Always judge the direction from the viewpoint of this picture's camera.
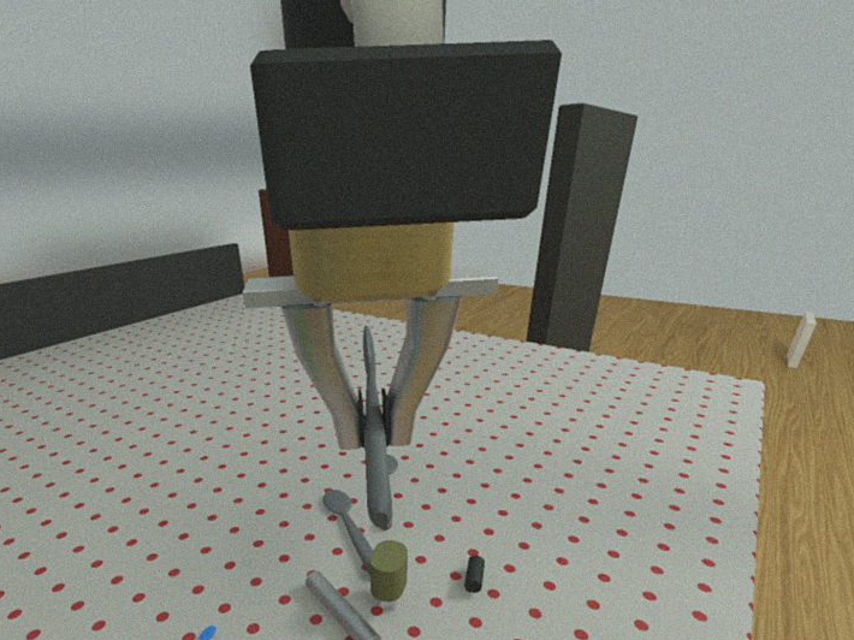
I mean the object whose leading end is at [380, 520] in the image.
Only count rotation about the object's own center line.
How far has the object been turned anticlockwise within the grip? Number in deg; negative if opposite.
5.0
